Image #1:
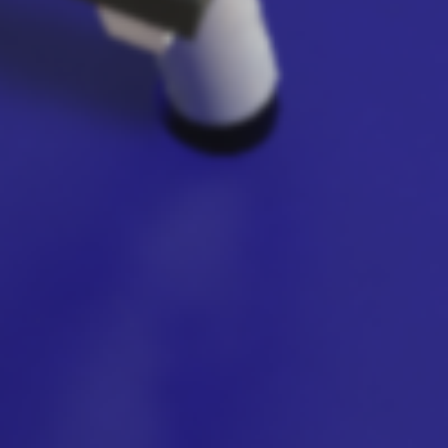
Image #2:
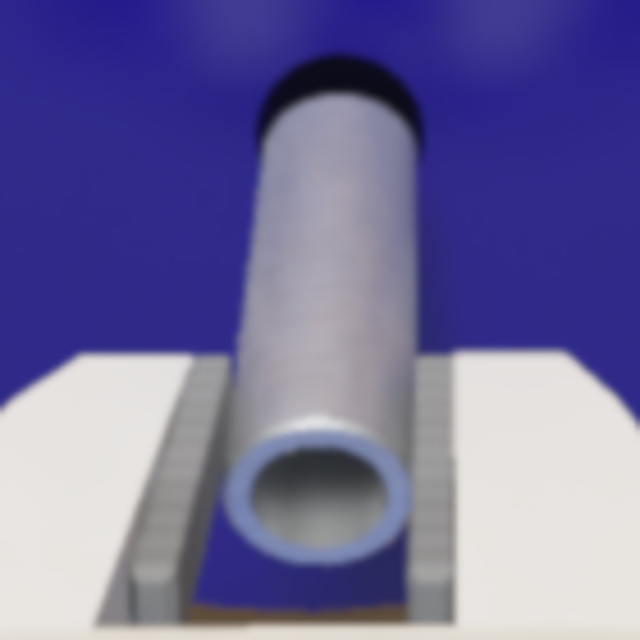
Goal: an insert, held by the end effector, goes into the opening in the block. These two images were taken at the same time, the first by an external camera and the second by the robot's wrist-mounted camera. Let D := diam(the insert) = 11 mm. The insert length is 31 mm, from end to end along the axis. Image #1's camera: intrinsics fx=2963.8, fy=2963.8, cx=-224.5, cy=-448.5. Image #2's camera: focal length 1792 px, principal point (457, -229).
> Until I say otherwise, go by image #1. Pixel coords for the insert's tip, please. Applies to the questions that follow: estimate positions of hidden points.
(220, 78)
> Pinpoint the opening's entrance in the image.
(216, 101)
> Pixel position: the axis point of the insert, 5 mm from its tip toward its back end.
(212, 49)
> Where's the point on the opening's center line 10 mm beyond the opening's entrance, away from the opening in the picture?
(227, 50)
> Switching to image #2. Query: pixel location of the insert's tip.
(340, 159)
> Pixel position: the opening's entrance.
(340, 135)
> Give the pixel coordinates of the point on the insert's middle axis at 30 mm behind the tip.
(320, 478)
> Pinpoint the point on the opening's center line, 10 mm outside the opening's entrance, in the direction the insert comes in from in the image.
(331, 184)
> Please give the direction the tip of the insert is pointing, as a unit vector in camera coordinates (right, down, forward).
[-0.02, -0.41, 0.91]
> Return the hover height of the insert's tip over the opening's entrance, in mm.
4.9 mm
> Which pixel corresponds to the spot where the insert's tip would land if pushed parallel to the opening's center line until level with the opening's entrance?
(344, 136)
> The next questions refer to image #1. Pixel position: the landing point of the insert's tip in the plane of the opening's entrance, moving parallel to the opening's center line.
(215, 104)
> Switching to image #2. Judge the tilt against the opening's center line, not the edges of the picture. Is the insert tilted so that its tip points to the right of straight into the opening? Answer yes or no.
no
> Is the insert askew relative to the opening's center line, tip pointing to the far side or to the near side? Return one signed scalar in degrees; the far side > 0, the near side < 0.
-16
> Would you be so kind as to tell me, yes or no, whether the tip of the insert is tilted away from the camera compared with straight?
No
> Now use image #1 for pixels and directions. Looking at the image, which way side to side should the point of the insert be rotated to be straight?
Left
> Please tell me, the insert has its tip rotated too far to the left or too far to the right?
Too far to the right.
